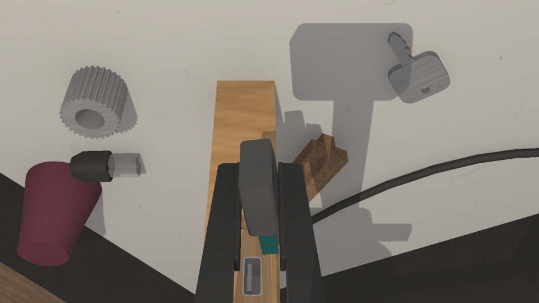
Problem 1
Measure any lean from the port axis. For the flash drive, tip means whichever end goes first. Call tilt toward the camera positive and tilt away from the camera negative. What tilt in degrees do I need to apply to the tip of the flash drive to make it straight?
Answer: -4°
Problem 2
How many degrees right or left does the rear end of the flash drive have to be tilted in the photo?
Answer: 8° right.
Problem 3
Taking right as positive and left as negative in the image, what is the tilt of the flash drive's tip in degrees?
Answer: 8°
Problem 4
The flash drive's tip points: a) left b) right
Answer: b
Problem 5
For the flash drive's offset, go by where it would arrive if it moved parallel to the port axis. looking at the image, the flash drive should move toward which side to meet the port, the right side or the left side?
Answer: the left side
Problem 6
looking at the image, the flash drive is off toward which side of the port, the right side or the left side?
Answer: the right side
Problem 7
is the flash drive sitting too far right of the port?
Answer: yes
